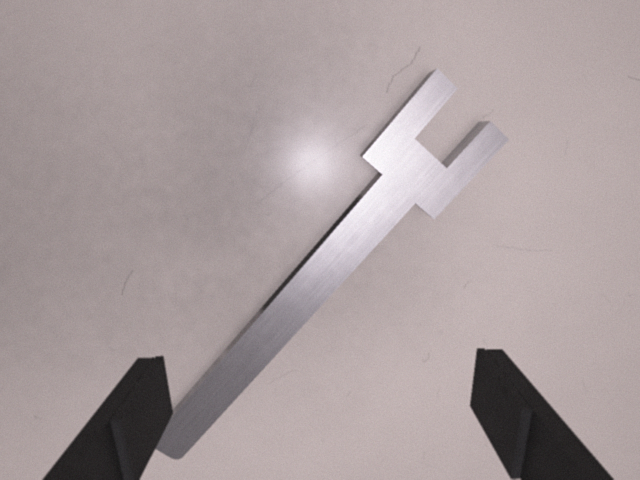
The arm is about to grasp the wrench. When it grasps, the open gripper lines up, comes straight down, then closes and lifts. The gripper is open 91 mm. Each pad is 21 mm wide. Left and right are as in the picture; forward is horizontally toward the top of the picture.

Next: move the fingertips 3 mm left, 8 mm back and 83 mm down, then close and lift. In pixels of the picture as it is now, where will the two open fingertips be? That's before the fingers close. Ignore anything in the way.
[227, 290] and [400, 286]

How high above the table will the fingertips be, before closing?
18 mm

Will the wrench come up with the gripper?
No

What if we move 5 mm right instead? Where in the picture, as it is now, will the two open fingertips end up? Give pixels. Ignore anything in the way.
[185, 383] and [488, 376]

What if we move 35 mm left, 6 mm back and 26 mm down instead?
[103, 352] and [348, 346]

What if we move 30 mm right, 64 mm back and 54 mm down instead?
[287, 419] and [471, 414]

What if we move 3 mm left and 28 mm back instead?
[170, 458] and [452, 451]
